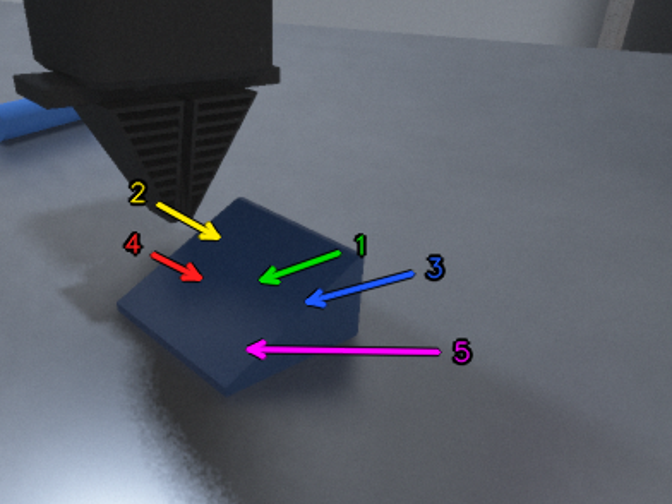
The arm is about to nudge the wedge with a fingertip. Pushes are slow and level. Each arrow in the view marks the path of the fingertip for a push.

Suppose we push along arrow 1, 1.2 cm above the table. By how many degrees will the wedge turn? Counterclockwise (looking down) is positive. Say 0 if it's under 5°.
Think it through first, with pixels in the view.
The push goes from [338, 253] to [262, 280].
In the view, it goes mostly left.
The center of mass is at [252, 289]. Projected to the push's height, it's at [252, 283].
The push's line passes through the center of mass.
Pushing left, through the center of mass, slides it with almost no turn.
Answer: 0
